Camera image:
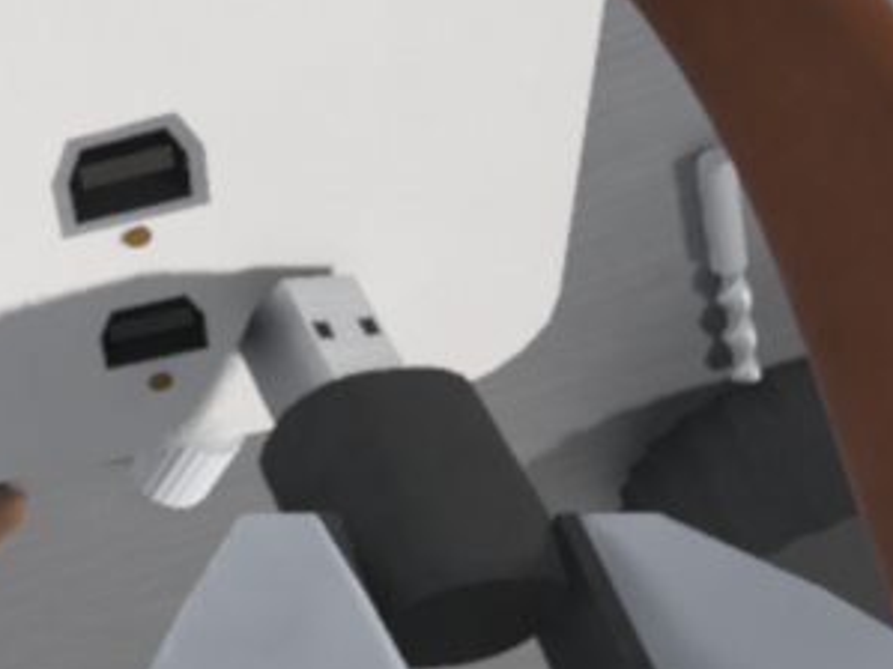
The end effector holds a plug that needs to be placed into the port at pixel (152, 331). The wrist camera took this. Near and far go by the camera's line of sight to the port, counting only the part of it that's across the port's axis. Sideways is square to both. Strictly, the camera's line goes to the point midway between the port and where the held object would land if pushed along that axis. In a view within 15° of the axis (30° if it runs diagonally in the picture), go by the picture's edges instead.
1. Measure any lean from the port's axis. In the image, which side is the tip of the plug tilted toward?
Left
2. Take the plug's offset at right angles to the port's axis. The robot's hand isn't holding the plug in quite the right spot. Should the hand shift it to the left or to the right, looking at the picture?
It should shift it to the left.
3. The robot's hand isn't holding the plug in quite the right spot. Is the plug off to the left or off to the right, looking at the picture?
It's off to the right.
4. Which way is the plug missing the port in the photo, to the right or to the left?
It's missing it to the right.
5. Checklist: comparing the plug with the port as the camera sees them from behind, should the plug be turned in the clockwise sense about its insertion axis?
No
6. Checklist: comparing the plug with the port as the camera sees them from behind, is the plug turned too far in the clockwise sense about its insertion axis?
Yes
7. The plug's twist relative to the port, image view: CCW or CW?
CW
